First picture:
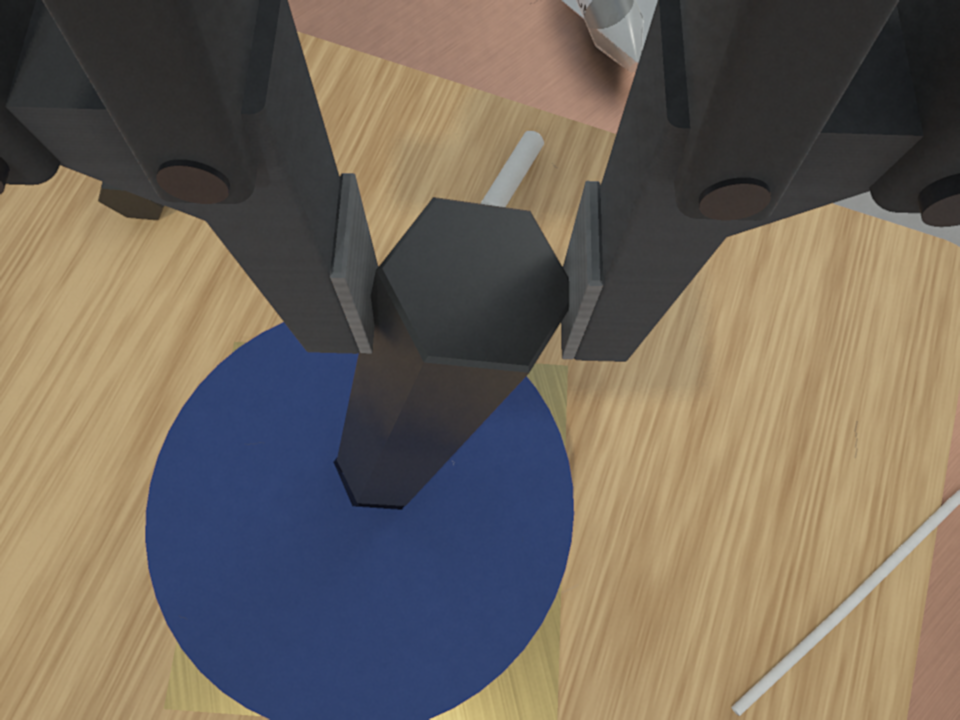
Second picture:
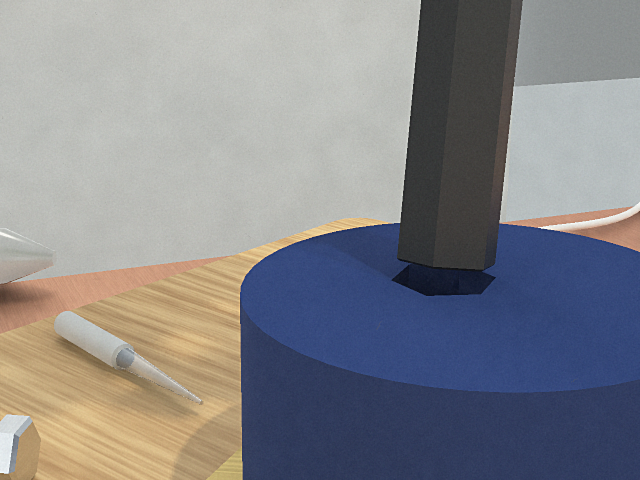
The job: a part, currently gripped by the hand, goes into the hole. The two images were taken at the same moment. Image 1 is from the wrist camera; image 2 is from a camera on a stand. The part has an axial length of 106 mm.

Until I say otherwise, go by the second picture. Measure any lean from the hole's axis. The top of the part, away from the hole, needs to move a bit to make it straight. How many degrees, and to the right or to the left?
3.0° to the left
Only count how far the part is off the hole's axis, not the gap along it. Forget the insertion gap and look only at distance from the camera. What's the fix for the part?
Move it toward the camera.
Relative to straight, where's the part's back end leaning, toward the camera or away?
It's leaning away from the camera.
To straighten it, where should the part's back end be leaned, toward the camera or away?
It should be leaned toward the camera.
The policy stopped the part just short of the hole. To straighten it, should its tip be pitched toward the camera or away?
Its tip should be pitched away from the camera.
